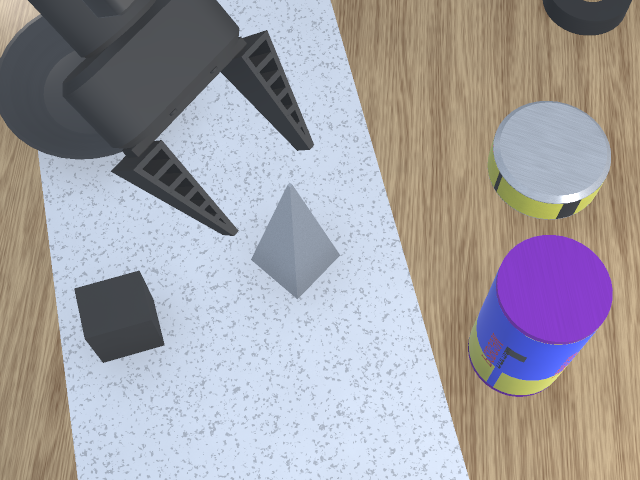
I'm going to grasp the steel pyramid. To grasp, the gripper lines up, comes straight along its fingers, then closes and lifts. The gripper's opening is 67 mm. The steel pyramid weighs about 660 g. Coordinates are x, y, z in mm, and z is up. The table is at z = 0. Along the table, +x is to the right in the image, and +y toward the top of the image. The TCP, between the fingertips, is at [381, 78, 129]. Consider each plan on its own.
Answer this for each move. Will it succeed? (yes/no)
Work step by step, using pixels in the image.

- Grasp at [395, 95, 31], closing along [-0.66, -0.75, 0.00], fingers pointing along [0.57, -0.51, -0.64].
Open fingertips: [265, 265] and [329, 199]
Their height above the table: 31 mm
Way in: clear.
The fingers overlap it by 21 mm from their tips.
Width at the pads: 36 mm
Once gripped, the pads press on it about 10° from head-on.
Weight: about 660 g
Center of mass: [294, 240]
The pads can hold that.
Answer: yes

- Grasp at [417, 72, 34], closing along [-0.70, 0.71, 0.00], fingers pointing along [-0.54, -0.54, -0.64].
Open fingertips: [295, 228] and [364, 292]
Their height above the table: 34 mm
Way in: a finger hits the steel pyramid at [301, 212].
Answer: no

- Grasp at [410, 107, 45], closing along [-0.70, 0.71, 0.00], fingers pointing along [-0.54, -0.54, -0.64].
Open fingertips: [284, 176] and [352, 238]
Their height above the table: 45 mm
Way in: clear.
Between the pads: nothing. They close 7 mm short of it.
Answer: no

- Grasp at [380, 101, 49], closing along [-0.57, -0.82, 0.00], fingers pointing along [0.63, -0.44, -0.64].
Open fingertips: [245, 250] and [303, 177]
Their height above the table: 49 mm
Way in: clear.
The fingers overlap it by 2 mm from their tips.
They meet a corner or a slope.
That's too steep for friction to hold.
Answer: no

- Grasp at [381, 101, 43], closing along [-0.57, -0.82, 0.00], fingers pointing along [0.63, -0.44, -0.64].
Open fingertips: [247, 253] and [304, 181]
Their height above the table: 43 mm
Way in: clear.
The fingers overlap it by 4 mm from their tips.
They meet a corner or a slope.
That's too steep for friction to hold.
Answer: no
